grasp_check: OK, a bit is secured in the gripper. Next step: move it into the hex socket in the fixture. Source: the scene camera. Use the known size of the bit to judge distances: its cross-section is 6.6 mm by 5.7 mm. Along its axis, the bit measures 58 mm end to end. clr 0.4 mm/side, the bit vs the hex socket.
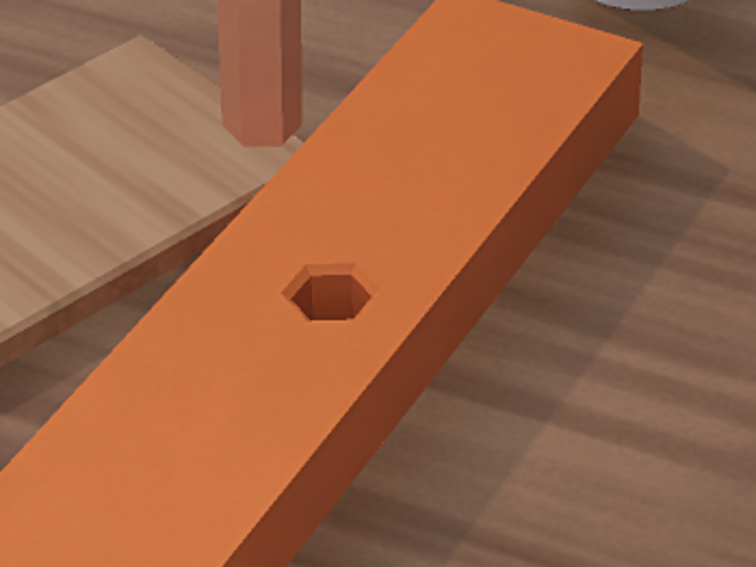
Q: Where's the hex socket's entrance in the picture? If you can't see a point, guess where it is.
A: (331, 291)
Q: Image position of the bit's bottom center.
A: (262, 128)
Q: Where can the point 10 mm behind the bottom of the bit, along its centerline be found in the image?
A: (259, 26)
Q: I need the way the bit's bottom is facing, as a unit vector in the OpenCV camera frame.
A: [-0.04, 0.71, 0.70]
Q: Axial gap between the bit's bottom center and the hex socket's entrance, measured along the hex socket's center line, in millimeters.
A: 24 mm
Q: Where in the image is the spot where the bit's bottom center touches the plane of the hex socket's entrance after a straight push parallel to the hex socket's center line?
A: (277, 342)
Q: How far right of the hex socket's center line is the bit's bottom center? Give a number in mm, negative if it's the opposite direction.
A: -5
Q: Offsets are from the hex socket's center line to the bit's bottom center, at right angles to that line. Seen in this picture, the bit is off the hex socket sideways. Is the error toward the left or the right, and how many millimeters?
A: Toward the left, 5 mm
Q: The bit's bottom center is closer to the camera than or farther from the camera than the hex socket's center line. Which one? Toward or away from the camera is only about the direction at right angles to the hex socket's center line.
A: closer
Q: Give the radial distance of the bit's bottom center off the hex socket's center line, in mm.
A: 8
